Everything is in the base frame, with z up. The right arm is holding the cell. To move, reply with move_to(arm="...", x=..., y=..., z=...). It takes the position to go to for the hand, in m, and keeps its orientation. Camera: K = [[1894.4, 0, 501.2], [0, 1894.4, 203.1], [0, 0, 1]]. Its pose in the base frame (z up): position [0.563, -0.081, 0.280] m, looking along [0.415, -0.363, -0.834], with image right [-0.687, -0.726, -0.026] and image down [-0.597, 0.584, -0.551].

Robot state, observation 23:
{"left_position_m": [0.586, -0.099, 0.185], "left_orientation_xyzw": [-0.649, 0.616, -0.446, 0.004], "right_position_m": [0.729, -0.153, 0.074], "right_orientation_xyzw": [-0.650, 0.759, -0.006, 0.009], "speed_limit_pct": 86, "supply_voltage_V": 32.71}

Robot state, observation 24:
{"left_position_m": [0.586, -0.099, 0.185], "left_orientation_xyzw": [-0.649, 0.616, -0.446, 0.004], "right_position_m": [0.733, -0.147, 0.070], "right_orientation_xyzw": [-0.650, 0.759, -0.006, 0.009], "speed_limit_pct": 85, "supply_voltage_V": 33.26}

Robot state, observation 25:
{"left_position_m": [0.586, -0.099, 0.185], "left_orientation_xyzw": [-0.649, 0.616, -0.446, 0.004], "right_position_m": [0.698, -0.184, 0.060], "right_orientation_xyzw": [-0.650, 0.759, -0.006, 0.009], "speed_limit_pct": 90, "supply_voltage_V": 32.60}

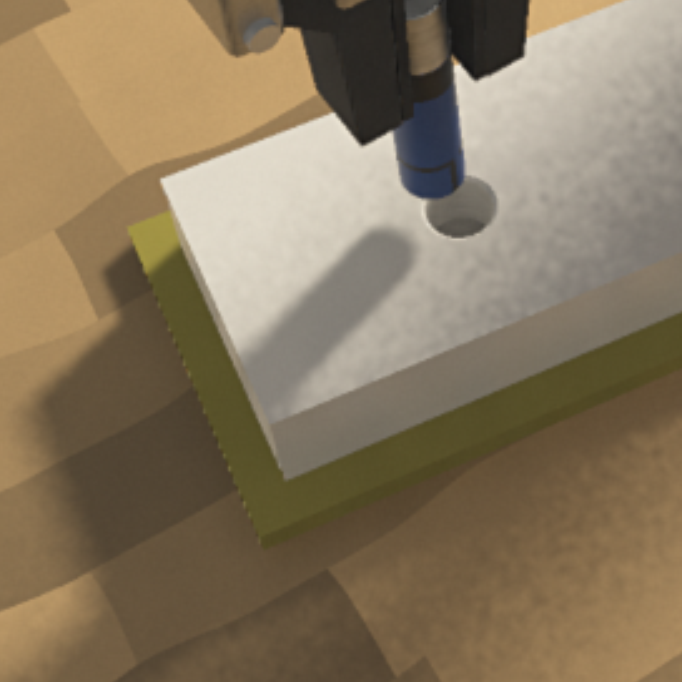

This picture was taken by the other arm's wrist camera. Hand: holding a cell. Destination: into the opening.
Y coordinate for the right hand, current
-0.184 m
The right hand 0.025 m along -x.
move_to(arm="right", x=0.673, y=-0.184, z=0.060)
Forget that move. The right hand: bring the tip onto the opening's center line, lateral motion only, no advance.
move_to(arm="right", x=0.695, y=-0.186, z=0.060)
